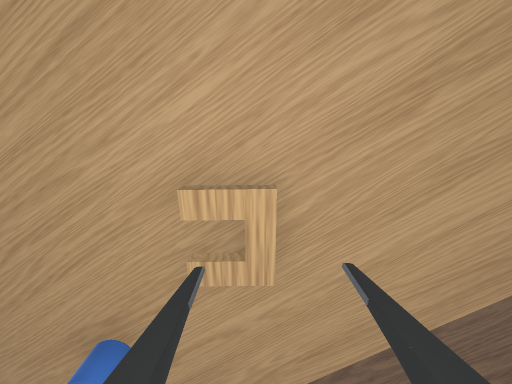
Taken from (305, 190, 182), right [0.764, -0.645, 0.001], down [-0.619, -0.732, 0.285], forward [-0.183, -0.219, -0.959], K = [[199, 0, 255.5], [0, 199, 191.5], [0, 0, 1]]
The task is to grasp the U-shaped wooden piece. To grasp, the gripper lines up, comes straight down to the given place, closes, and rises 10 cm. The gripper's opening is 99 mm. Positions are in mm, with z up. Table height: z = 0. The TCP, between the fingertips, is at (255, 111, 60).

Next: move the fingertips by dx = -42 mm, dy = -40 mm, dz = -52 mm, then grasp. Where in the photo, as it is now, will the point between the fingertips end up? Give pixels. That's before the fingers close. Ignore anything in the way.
(261, 281)

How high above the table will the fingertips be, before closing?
8 mm

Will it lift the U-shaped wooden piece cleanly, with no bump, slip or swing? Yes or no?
No

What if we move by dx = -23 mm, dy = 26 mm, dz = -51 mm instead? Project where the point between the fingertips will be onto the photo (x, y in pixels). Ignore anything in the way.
(233, 228)

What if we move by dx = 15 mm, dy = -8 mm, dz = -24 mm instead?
(290, 244)

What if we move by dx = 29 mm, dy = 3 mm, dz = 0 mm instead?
(303, 240)

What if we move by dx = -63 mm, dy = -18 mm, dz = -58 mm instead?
(233, 275)

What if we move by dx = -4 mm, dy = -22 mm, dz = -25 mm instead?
(282, 267)

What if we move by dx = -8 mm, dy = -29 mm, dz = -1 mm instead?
(288, 296)

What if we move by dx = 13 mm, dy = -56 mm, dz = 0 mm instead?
(332, 304)
